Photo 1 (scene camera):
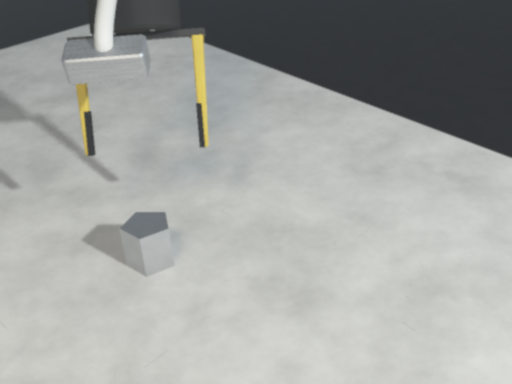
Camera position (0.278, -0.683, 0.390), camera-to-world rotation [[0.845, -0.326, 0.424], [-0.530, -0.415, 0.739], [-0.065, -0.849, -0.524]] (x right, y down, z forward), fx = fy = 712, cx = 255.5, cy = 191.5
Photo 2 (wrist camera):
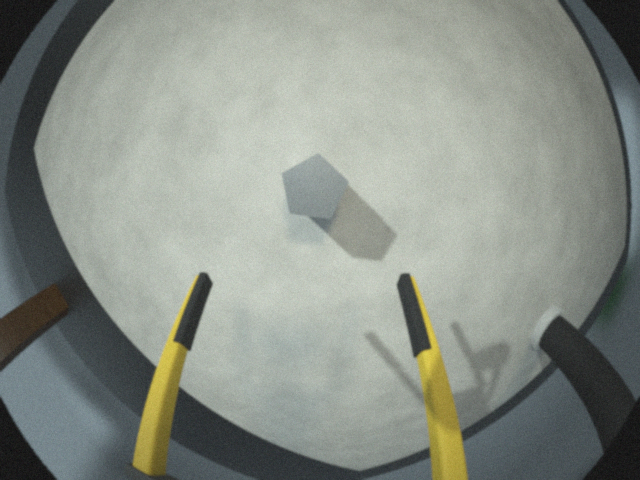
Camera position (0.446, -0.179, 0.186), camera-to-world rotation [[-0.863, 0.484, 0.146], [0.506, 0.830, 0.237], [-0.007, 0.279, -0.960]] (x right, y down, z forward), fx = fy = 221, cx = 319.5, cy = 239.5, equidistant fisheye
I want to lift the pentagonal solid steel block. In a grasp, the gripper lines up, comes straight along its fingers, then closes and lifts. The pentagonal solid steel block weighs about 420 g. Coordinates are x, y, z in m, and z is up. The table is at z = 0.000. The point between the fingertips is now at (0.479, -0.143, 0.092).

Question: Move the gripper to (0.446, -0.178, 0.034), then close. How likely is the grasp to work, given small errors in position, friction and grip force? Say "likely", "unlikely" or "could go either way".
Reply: likely

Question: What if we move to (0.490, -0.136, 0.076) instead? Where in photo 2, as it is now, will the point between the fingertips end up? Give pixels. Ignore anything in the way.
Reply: (292, 286)

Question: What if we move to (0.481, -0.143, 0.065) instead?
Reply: (301, 261)

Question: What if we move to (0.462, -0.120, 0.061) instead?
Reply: (347, 274)

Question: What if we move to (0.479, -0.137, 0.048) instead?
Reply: (311, 257)

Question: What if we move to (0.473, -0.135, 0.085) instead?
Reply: (318, 281)

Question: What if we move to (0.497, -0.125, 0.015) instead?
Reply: (301, 265)

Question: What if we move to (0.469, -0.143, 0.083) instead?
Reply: (317, 263)

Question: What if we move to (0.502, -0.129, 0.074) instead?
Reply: (283, 301)
